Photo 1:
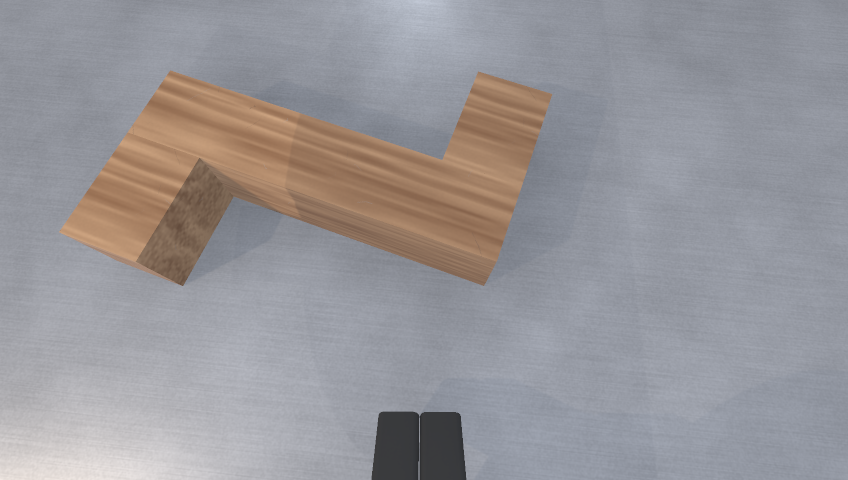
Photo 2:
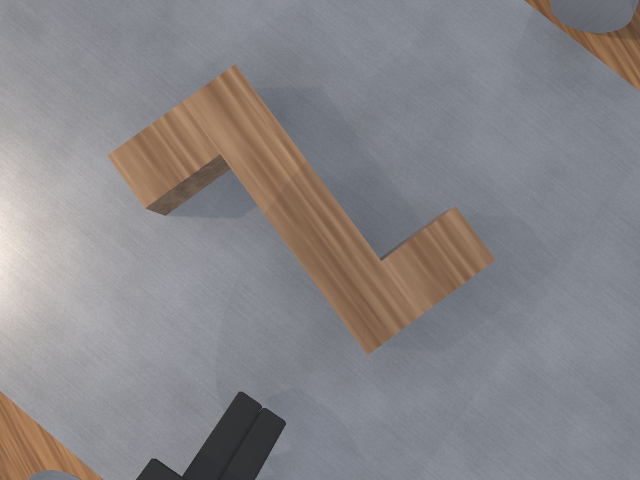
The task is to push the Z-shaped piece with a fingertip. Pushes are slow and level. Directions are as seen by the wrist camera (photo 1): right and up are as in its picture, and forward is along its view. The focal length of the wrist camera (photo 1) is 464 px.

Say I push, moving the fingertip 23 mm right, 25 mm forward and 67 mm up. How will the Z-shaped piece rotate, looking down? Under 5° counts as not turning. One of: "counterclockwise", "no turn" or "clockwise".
counterclockwise

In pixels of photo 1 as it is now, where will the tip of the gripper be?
(494, 179)

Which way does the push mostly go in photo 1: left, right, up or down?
up

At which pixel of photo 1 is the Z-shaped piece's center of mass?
(329, 179)
